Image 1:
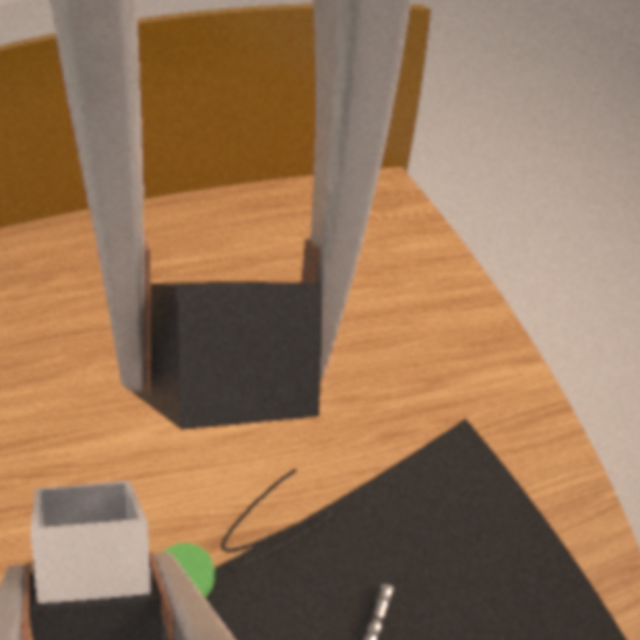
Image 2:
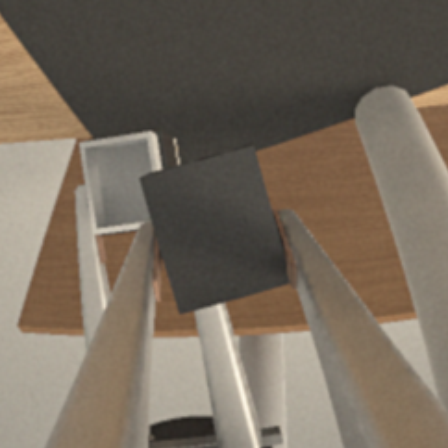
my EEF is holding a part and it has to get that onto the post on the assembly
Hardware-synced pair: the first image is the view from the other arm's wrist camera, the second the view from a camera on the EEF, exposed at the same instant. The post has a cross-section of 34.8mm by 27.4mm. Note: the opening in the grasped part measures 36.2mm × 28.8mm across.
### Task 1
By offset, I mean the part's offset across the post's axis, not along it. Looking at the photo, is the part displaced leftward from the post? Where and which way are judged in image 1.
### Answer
No

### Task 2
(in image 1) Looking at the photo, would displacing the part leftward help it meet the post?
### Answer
Yes

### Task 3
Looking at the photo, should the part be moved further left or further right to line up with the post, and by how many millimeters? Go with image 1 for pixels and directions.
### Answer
Further left, 33.7 mm

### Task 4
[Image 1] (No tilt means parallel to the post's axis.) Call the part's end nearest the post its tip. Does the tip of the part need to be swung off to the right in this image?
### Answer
Yes.

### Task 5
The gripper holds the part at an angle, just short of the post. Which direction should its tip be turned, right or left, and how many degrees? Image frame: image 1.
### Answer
Right, 1.9 degrees

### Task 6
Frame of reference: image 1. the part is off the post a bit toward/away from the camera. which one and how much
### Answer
toward, 11.0 mm

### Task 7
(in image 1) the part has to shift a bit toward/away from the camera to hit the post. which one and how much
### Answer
away, 11.0 mm

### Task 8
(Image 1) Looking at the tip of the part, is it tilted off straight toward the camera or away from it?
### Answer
Away

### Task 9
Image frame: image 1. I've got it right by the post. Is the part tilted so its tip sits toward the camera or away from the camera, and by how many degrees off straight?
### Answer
Tip away from the camera, 3.0°
